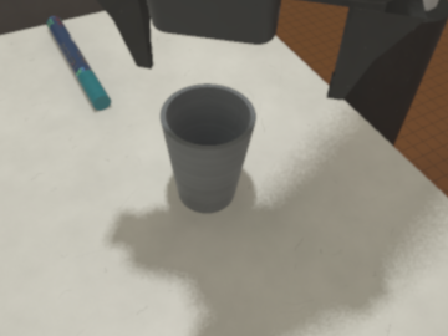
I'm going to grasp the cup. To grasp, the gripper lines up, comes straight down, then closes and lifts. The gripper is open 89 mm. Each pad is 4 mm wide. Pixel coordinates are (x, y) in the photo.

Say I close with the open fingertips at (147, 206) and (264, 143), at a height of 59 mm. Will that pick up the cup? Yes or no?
No
